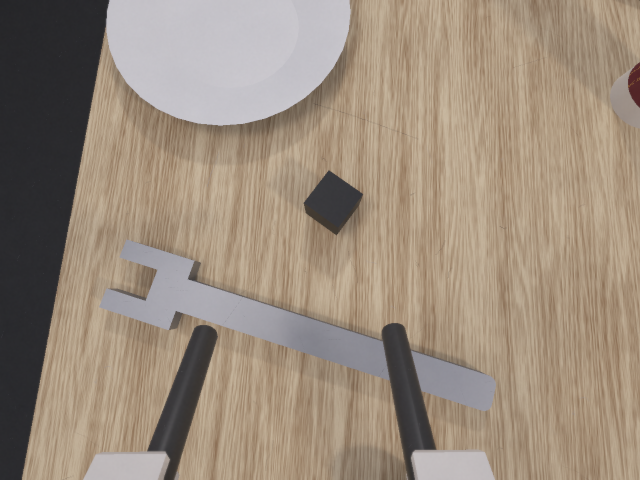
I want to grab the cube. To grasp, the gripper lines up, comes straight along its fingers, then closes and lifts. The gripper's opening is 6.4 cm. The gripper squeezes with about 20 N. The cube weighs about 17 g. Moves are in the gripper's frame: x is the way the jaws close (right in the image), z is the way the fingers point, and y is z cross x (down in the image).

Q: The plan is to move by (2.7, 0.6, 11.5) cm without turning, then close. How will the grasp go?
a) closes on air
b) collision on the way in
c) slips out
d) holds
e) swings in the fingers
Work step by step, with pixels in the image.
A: Open fingertips: (301, 201) and (396, 200)
Their height above the table: 1.1 cm
Way in: clear.
The fingers overlap it by 2.6 cm from their tips.
Width at the pads: 3.6 cm
Once gripped, the pads press on it about 10° from head-on.
Weight: about 17 g
Center of mass: (332, 204)
The pads can hold that.
Answer: d

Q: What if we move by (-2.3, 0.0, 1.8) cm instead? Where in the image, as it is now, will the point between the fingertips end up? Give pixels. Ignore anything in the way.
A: (248, 299)

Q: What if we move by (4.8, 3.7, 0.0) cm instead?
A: (410, 384)

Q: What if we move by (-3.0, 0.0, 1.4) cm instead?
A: (230, 306)

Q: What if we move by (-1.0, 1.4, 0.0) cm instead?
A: (275, 353)

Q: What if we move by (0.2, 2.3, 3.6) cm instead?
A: (308, 305)

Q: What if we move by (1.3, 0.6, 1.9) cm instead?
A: (330, 307)

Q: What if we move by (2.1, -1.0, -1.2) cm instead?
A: (358, 340)

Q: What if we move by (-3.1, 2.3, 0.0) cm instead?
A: (230, 367)
